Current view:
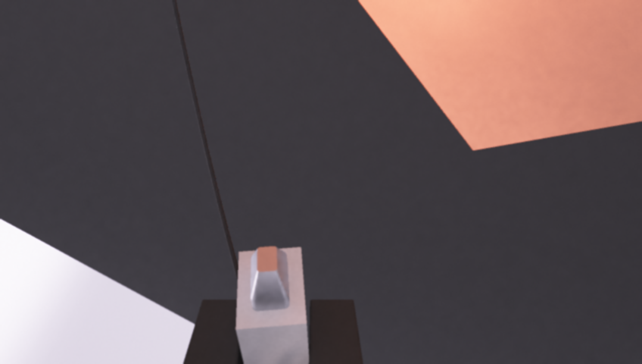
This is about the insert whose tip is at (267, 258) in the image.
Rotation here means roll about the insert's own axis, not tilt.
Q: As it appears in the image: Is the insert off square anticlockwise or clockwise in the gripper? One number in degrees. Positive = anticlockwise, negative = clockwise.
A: +5
